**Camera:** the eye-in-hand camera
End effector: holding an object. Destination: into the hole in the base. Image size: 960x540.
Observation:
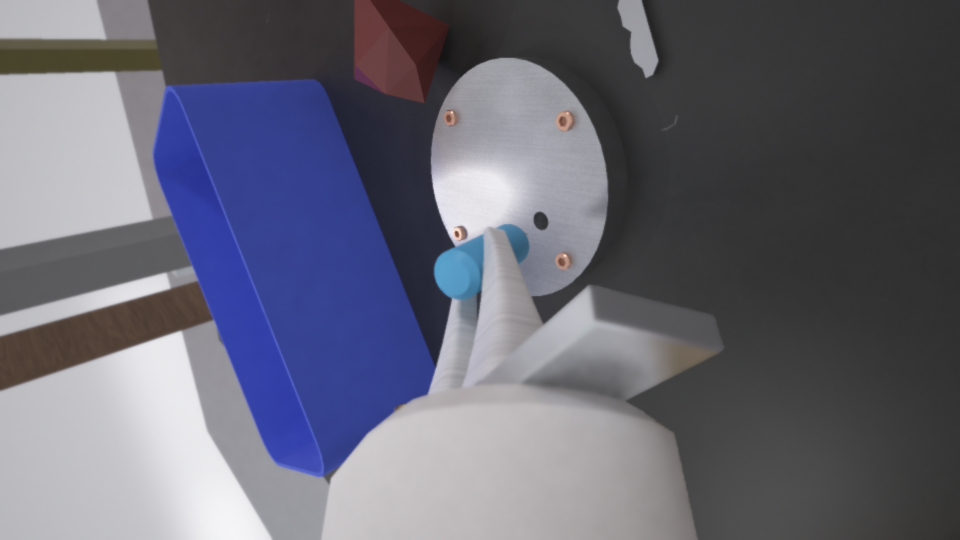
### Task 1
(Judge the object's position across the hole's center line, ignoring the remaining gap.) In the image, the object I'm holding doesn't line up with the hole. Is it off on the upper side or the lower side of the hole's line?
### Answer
lower
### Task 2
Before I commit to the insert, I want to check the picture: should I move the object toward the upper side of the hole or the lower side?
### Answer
Move it toward the upper side in the picture.
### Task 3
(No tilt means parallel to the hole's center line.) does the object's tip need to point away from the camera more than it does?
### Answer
no
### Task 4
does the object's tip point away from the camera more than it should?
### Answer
yes
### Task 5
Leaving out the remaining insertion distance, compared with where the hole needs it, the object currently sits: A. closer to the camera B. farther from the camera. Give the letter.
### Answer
A
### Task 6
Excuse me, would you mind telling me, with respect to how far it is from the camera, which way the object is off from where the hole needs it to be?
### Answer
Too near the camera
